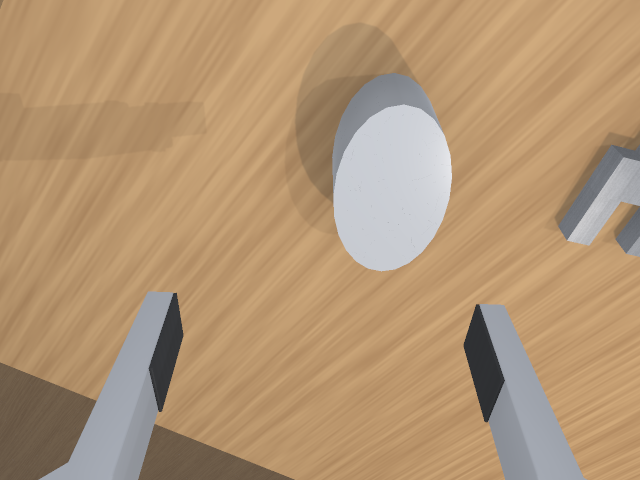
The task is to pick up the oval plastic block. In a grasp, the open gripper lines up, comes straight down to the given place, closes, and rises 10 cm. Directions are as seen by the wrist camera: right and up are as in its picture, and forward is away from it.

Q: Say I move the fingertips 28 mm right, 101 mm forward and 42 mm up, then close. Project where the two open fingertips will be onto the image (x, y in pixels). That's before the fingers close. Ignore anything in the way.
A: (311, 178) and (466, 185)

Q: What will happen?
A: It's held firmly, and lifts cleanly.

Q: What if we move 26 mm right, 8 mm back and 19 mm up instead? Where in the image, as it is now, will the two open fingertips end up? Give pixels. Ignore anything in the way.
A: (295, 226) and (603, 239)

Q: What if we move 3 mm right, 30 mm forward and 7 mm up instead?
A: (218, 274) and (448, 283)

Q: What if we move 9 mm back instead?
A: (169, 320) and (480, 331)

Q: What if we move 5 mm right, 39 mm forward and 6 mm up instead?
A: (230, 276) and (447, 284)

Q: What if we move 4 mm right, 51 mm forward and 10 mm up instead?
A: (236, 261) and (438, 269)

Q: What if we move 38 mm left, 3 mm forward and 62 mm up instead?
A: (18, 42) and (302, 56)

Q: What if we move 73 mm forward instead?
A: (234, 285) and (412, 292)
